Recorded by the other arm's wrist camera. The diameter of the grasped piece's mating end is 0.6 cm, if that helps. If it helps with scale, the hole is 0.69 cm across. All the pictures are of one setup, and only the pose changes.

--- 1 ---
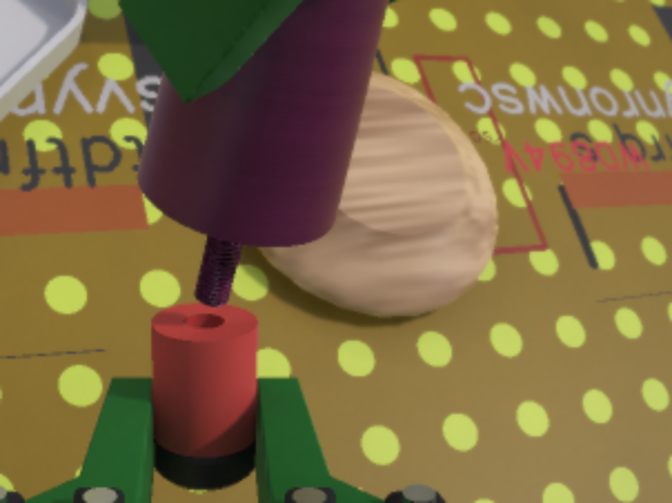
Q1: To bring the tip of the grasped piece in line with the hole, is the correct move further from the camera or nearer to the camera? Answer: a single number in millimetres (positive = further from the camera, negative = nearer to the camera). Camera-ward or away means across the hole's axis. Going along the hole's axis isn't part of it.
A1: 1.2
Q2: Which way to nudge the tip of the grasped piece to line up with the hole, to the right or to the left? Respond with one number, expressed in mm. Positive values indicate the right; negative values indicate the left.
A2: -1.1
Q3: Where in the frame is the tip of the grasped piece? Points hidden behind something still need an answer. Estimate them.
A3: (210, 297)
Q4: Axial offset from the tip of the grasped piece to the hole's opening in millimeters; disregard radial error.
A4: 4.7 mm

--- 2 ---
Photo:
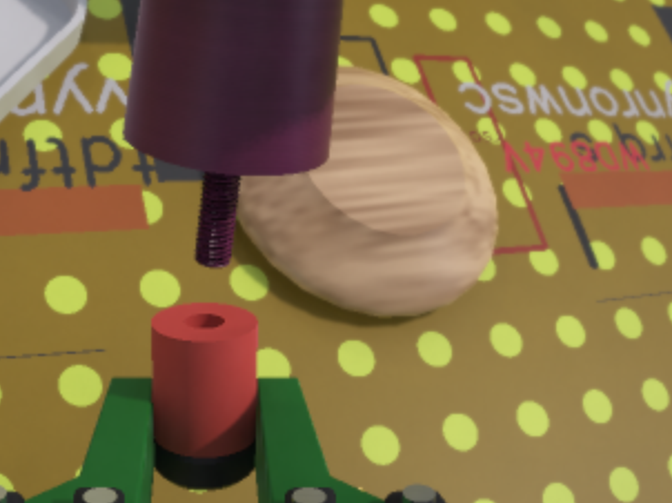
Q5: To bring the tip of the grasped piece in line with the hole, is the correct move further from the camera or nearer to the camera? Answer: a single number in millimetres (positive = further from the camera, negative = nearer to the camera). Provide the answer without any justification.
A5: 4.7
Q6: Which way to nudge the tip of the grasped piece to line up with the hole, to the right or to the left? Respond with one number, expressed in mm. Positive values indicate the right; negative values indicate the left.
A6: -1.3
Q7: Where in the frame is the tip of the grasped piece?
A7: (212, 260)
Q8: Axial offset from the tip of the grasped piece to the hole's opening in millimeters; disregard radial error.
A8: 12.1 mm

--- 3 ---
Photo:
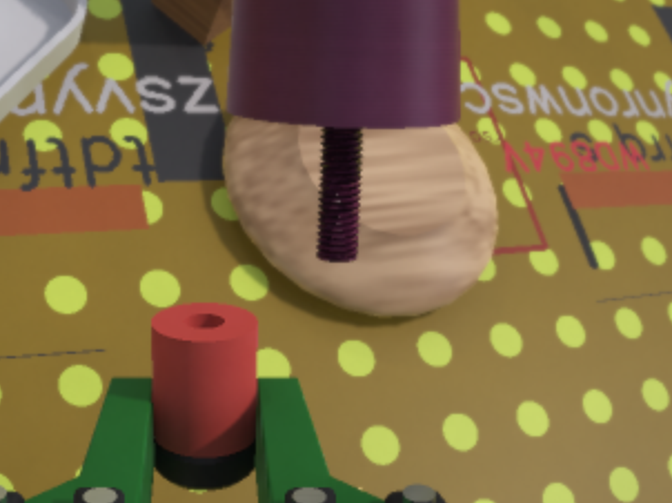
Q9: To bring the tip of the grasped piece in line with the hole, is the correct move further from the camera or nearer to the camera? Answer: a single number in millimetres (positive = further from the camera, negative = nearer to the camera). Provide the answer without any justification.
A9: 23.2
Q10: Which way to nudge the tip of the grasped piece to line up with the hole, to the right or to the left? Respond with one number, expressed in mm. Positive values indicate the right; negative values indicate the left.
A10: -19.9
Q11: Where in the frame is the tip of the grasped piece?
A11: (336, 257)
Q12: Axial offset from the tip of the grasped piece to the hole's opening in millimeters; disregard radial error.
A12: 18.9 mm

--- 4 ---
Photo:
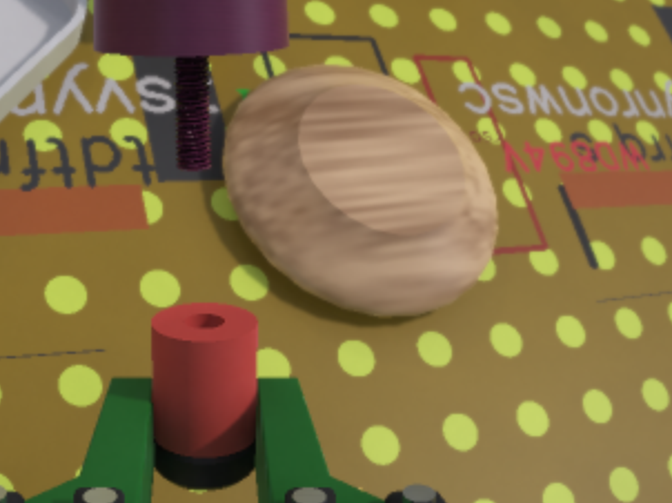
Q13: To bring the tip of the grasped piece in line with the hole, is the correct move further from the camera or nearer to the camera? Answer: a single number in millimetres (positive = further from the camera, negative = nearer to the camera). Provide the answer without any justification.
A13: -4.9
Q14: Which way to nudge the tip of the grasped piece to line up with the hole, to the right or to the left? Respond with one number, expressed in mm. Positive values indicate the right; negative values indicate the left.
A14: 1.6
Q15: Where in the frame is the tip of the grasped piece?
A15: (193, 167)
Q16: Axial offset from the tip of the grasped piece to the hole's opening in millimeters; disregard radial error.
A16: 25.2 mm

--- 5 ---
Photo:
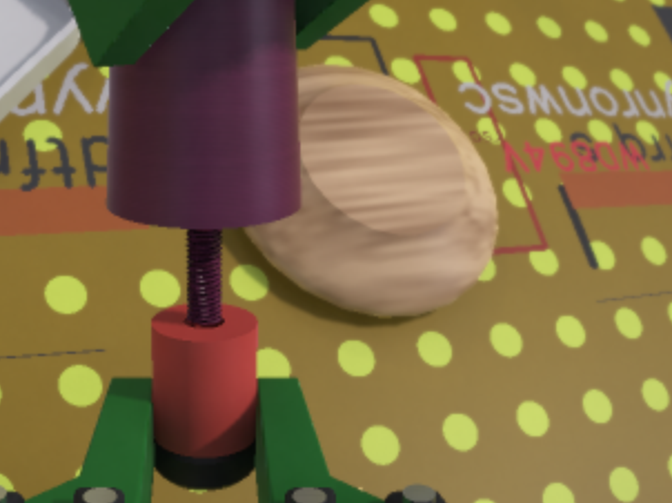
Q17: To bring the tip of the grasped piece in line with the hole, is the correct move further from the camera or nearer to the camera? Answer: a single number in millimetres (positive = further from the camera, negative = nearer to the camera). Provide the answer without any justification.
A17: 0.0
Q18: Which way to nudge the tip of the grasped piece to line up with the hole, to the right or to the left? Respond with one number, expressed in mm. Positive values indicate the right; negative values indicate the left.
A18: 0.0
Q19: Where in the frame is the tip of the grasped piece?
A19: (204, 319)
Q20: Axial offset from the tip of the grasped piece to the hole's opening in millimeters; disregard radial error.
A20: 0.4 mm

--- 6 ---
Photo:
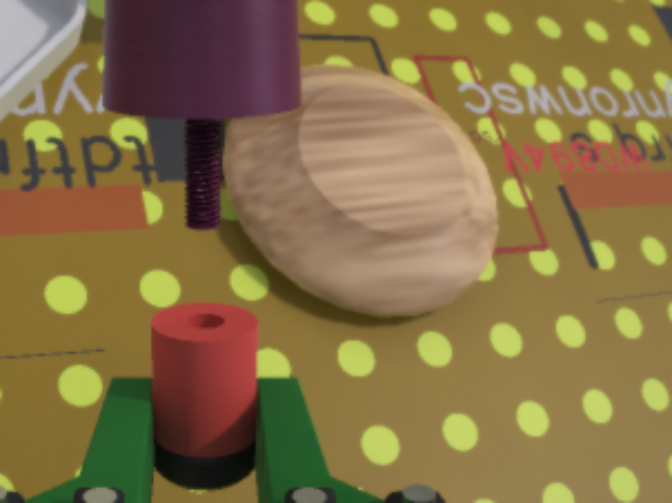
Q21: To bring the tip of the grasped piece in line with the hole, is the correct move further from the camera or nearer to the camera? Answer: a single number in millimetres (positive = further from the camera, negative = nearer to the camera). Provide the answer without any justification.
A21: -0.2
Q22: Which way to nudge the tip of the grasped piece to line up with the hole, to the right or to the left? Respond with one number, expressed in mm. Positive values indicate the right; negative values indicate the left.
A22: 0.1
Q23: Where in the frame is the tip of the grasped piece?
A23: (203, 225)
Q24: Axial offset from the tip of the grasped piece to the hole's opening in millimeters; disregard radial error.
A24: 16.6 mm

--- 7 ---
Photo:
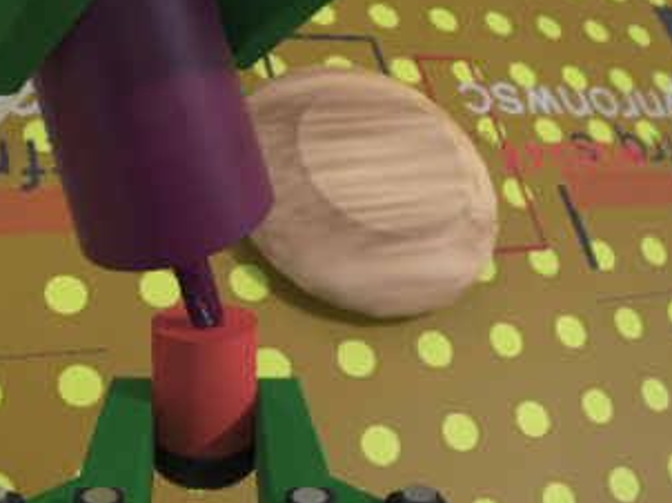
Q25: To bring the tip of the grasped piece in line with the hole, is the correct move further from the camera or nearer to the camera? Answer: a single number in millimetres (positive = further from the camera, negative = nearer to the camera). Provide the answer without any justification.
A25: 1.8
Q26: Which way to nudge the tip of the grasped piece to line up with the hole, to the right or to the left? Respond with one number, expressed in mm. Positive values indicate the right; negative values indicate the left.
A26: -0.5
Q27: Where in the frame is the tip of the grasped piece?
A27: (207, 319)
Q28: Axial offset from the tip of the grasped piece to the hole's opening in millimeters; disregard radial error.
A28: 1.0 mm
